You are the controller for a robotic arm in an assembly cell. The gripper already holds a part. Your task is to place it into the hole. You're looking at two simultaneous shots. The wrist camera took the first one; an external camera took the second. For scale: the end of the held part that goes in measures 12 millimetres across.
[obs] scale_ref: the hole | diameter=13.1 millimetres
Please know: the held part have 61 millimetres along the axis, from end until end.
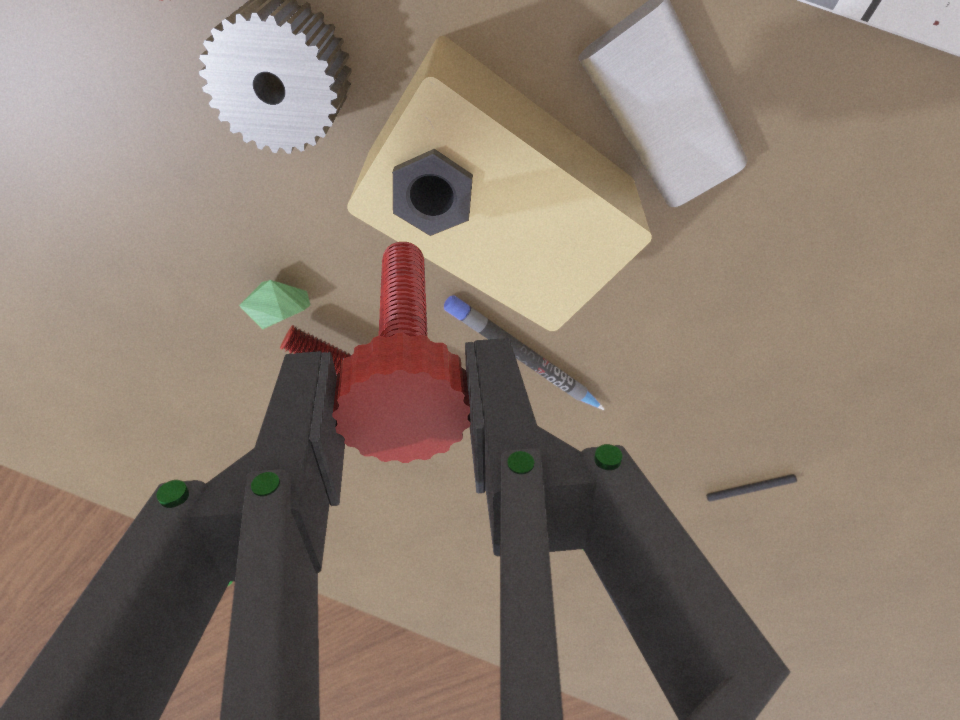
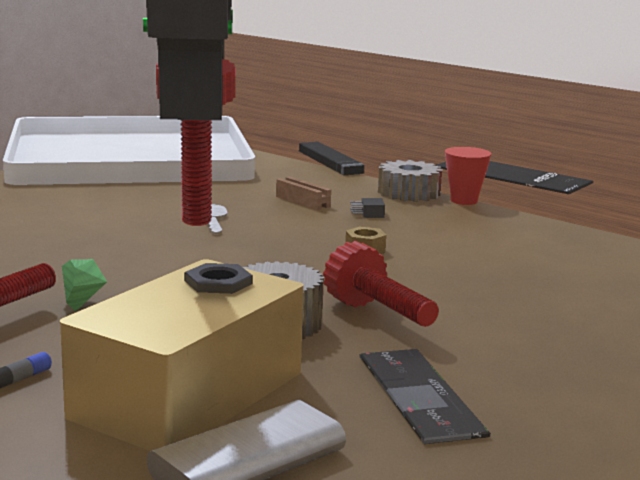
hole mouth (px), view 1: [431, 197]
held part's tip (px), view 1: [403, 258]
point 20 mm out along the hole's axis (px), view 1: [424, 233]
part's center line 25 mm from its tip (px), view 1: [403, 312]
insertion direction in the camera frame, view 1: [0.04, -0.68, 0.73]
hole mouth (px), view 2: [218, 272]
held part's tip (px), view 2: [196, 220]
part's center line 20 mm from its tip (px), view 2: [196, 172]
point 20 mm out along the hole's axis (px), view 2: [218, 223]
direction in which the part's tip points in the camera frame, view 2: [-0.04, 0.90, 0.43]
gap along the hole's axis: 19.2 mm
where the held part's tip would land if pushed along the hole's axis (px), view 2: [196, 266]
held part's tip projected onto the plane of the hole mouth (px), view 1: [411, 223]

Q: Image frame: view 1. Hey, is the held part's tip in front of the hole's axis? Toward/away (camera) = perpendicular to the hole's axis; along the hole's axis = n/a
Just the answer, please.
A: no

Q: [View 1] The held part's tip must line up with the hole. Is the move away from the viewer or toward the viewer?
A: toward

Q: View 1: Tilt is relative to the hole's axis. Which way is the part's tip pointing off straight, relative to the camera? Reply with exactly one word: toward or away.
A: away

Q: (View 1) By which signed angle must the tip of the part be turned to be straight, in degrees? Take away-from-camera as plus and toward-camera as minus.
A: -2.2°

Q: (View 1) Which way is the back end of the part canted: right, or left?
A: It's canted right.

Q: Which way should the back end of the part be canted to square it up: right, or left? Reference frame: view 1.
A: It should be canted left.

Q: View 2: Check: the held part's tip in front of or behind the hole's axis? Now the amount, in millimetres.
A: 7.0 mm behind

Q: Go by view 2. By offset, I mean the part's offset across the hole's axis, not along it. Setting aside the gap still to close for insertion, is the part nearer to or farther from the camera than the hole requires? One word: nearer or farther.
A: farther
